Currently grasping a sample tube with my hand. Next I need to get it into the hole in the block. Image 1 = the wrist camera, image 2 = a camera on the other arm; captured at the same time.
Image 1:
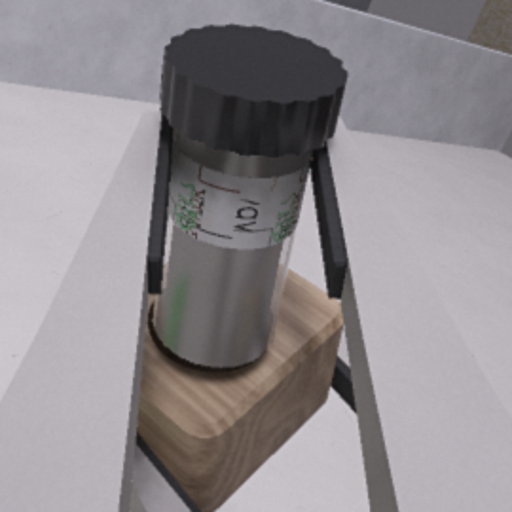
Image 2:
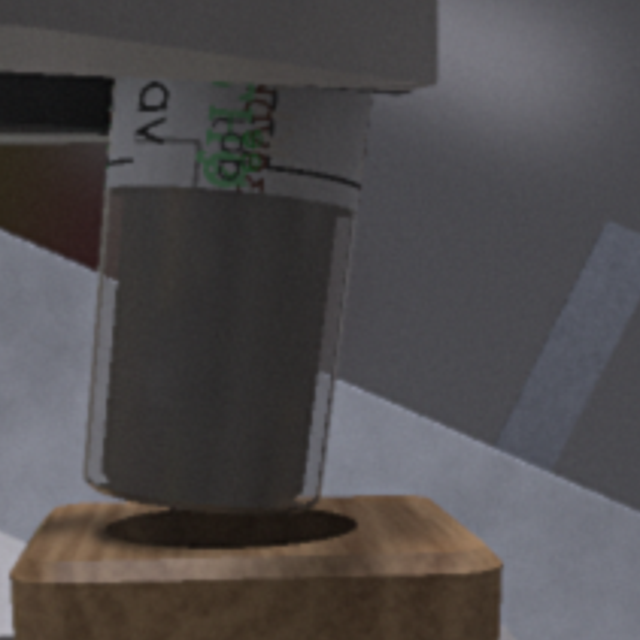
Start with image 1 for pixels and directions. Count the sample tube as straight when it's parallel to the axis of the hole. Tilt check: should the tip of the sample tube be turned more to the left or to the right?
right
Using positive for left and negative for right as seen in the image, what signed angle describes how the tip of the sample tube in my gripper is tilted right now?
4°
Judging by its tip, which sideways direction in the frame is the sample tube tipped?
Left
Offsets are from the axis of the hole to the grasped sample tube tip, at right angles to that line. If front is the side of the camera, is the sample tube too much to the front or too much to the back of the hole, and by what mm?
Too much to the front, 4.9 mm.
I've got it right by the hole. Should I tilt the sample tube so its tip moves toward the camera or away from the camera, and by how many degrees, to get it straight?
Tip away from the camera, 6°
